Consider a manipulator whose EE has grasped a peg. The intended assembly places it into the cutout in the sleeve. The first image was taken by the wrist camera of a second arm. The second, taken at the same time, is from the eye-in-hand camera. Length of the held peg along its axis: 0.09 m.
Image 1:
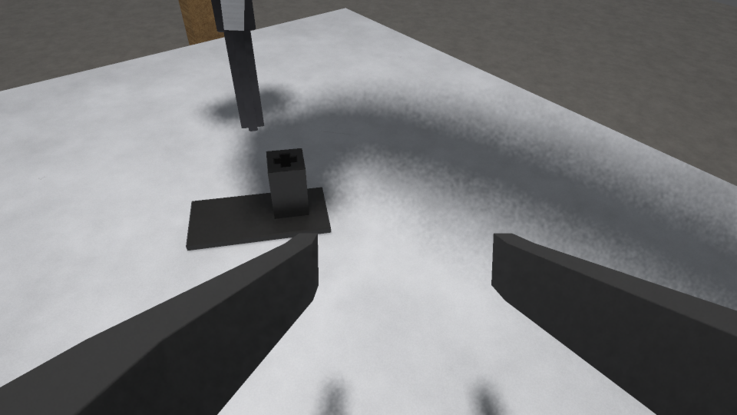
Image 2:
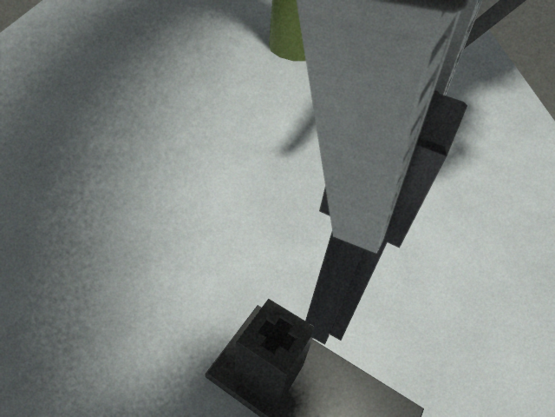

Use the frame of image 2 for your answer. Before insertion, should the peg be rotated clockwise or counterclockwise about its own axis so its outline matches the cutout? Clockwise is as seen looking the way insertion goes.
Clockwise
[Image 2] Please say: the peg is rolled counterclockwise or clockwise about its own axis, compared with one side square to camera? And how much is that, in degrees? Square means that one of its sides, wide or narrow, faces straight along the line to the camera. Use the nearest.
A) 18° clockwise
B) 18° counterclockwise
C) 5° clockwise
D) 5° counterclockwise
C
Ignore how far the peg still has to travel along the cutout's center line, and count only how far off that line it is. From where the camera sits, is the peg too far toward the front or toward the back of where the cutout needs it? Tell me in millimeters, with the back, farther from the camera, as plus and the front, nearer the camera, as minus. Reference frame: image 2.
-4.9 mm
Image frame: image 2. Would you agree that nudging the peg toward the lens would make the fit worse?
Yes
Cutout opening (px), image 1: [285, 159]
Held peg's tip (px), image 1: [252, 125]
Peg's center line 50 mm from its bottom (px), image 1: [239, 47]
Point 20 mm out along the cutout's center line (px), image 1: [282, 134]
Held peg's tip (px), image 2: [325, 325]
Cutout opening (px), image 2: [277, 334]
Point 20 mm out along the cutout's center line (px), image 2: [281, 310]
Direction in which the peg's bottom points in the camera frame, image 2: [-0.09, 0.68, 0.73]
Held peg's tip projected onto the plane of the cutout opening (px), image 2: [313, 358]
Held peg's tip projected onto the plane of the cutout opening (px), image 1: [258, 162]
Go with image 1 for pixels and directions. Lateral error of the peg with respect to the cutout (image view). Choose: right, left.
Left
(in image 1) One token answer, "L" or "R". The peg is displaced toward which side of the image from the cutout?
L
